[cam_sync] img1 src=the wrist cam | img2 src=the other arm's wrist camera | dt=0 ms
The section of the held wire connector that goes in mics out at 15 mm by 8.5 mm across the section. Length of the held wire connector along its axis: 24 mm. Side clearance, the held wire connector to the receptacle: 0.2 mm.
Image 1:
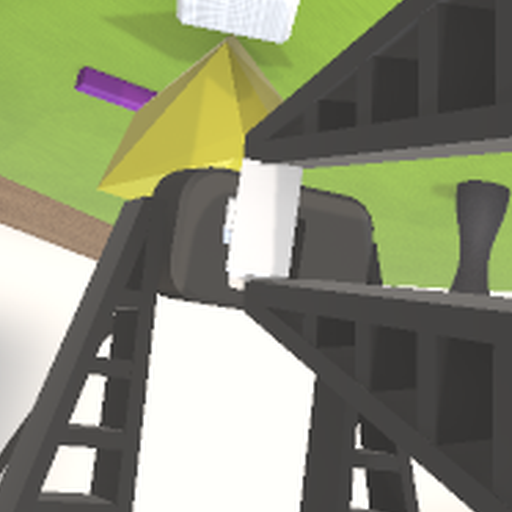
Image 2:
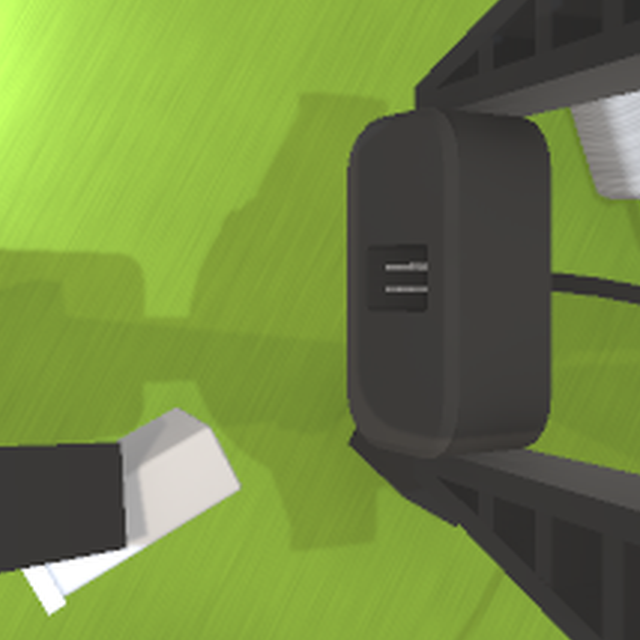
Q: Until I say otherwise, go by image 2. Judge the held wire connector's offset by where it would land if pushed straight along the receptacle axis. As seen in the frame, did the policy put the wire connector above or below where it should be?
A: Below
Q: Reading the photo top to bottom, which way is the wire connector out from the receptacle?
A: Toward the bottom
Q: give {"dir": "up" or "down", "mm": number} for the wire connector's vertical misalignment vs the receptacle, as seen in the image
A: {"dir": "down", "mm": 20}
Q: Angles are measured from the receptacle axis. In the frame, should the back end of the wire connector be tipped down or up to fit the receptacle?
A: up
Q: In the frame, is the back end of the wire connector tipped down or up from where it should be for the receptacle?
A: down
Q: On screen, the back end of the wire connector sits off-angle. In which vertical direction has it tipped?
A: Down
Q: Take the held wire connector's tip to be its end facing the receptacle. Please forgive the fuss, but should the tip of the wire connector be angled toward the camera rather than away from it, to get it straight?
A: No
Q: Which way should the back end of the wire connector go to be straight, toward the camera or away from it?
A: Toward the camera, by 11°.
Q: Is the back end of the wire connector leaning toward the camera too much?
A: No
